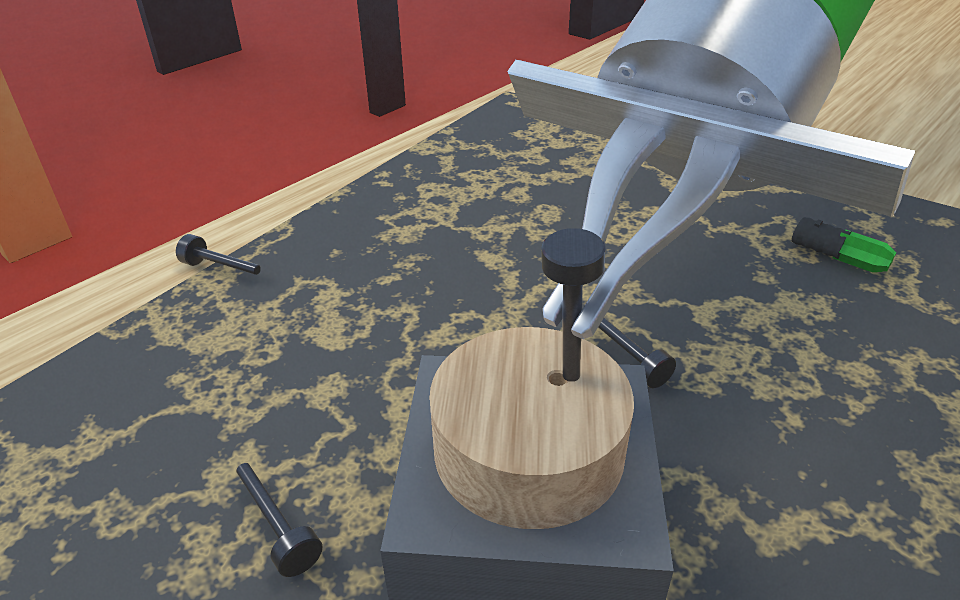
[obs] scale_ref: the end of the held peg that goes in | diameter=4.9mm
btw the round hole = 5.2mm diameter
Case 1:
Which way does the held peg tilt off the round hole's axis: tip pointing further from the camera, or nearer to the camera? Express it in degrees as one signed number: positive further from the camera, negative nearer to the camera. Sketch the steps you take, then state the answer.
If it were straight, the held peg would be seen about 46° from end-on
It's seen about 43° from end-on
Its back end leans 46 - 43 = 3° nearer to the camera, so its tip points further from the camera
Final answer: 3
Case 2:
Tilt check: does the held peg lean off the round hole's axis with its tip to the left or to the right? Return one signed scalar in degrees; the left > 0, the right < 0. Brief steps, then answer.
Tip at (571, 376)
30 mm back along its center line: (572, 294)
If it were straight, that would be at (578, 291)
The difference has a component of 6.0 px to the left
At about 3.99 px/mm, that's 6.0 / 3.99 = 1.5 mm
Its back end leans asin(1.5 / 30) = 3° that way, so its tip points to the right
Final answer: -3
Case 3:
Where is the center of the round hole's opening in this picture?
(558, 377)
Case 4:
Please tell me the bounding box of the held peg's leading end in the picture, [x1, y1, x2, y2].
[563, 370, 578, 381]
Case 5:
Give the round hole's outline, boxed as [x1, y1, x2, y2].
[548, 371, 567, 384]
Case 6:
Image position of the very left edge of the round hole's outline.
(548, 376)
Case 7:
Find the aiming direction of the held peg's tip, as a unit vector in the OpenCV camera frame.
[0.07, 0.76, 0.64]
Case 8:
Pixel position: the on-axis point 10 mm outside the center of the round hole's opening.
(559, 351)
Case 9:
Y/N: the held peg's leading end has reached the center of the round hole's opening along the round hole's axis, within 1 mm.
Yes
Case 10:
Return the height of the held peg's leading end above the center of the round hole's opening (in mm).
0.6 mm
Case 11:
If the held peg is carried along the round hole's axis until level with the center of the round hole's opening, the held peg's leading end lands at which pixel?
(571, 377)
